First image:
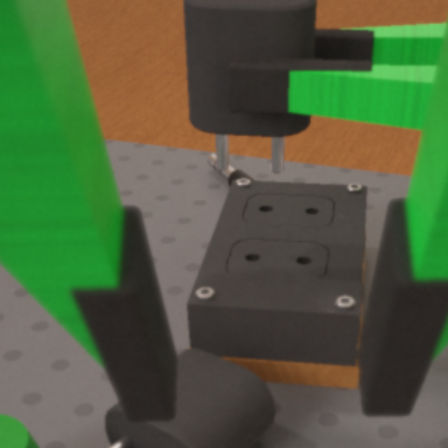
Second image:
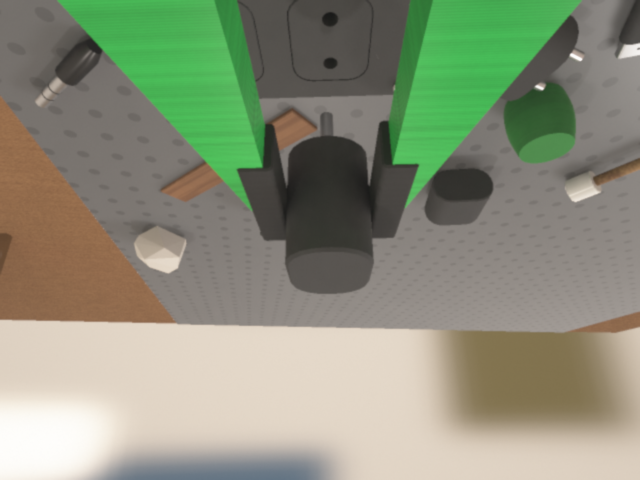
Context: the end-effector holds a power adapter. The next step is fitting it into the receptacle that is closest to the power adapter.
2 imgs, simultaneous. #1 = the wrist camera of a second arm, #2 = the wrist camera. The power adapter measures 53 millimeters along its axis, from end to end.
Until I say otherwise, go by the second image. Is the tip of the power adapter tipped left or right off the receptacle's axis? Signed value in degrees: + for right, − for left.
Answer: 0.1

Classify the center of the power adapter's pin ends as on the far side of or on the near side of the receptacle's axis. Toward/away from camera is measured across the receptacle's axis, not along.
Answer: Far side

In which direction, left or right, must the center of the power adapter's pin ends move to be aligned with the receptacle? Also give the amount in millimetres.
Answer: 2.0 mm right

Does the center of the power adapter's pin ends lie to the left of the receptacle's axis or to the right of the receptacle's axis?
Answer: Left

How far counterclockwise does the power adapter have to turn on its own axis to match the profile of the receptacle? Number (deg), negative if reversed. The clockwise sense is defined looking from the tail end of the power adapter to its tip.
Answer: 0.0

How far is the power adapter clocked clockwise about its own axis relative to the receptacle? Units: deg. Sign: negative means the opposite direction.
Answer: 0.0

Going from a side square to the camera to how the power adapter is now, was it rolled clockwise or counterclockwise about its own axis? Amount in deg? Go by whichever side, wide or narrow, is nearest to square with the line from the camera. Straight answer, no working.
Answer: 0.0°

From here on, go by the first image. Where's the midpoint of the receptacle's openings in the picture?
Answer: (278, 259)

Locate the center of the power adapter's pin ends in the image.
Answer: (250, 169)

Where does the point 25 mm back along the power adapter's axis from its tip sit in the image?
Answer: (250, 94)

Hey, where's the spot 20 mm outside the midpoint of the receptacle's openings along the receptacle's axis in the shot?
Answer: (278, 208)

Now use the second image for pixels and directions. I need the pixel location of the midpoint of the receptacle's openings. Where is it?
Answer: (330, 42)

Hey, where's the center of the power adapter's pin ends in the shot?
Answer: (326, 133)

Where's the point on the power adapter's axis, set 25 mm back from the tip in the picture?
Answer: (328, 194)

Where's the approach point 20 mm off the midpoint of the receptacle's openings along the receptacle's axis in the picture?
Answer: (331, 84)

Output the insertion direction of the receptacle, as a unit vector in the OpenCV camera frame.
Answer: [-0.01, -0.92, 0.40]

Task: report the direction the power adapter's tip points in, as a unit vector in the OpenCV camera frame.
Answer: [-0.01, -0.91, 0.41]

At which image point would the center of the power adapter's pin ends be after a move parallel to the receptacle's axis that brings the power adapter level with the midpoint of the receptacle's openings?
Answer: (325, 65)

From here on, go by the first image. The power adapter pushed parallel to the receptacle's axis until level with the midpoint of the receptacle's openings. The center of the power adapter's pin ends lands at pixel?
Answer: (251, 254)
